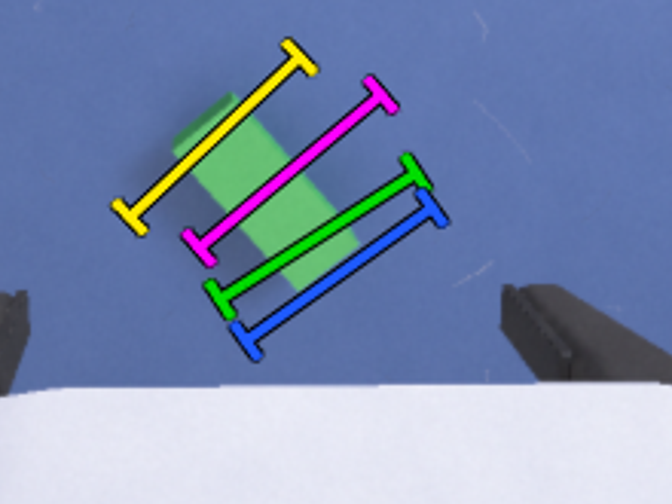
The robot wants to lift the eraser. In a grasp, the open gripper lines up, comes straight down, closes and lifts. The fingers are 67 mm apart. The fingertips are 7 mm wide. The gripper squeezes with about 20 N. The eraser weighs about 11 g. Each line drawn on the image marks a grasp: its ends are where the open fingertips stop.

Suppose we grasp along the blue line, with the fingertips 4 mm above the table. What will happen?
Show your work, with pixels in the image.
Open fingertips: (246, 341) and (432, 207)
Way in: clear.
Between the pads: nothing. They close 4 mm to the side of it.
Answer: The fingers miss it, and close on air.
